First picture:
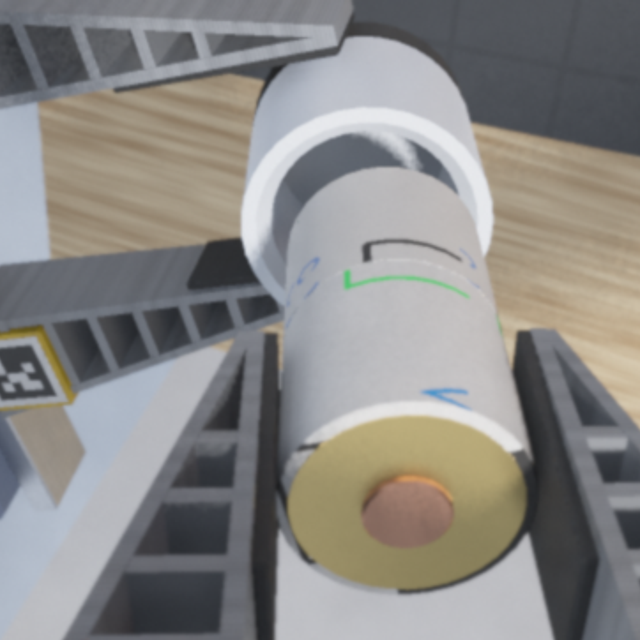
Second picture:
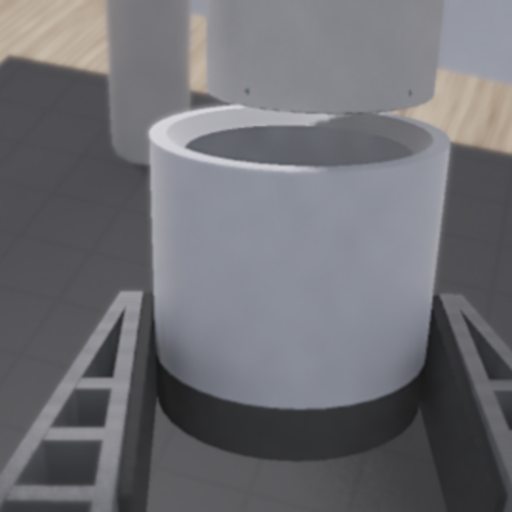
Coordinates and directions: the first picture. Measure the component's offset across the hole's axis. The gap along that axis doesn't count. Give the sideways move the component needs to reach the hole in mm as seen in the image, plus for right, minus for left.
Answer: -2 mm
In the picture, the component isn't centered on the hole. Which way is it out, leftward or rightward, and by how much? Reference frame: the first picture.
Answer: Rightward, 2 mm
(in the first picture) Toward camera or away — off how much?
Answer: 2 mm away from the camera.
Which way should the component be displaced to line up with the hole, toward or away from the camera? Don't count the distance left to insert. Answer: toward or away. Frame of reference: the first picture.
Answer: toward
